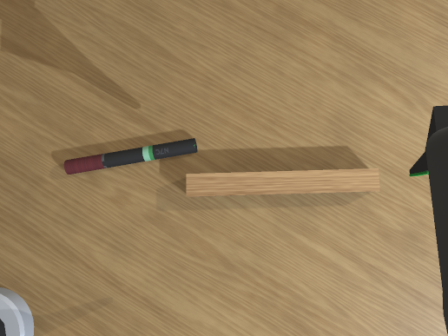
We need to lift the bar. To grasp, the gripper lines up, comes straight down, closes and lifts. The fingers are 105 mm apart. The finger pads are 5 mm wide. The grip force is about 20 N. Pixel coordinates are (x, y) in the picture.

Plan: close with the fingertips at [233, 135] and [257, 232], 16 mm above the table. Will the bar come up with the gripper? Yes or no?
Yes
